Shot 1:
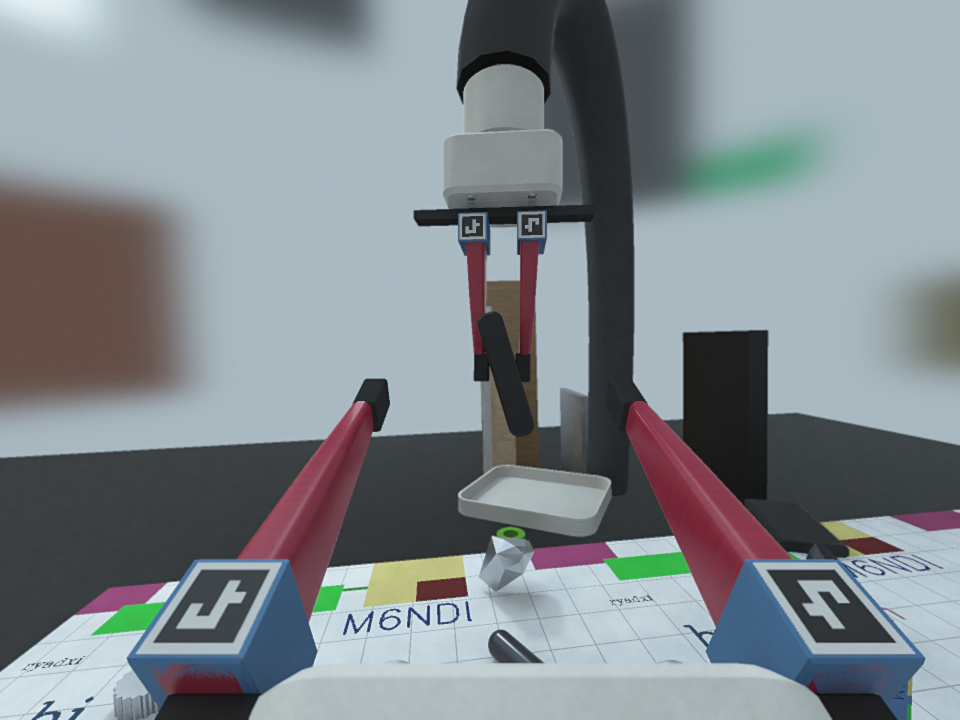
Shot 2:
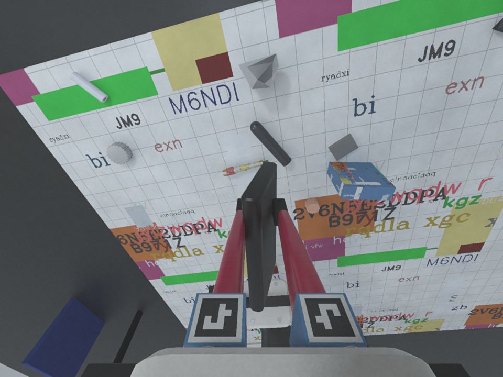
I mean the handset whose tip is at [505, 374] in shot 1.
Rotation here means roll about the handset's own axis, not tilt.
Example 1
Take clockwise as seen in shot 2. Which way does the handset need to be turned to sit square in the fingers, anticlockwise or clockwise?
anticlockwise
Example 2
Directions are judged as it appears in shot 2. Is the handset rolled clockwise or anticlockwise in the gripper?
clockwise
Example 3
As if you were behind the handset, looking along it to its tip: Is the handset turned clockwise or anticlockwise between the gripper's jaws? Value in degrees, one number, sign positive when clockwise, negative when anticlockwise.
17
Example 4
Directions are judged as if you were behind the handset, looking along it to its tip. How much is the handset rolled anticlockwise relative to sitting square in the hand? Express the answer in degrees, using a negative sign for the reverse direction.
-17
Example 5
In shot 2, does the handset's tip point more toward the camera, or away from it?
away
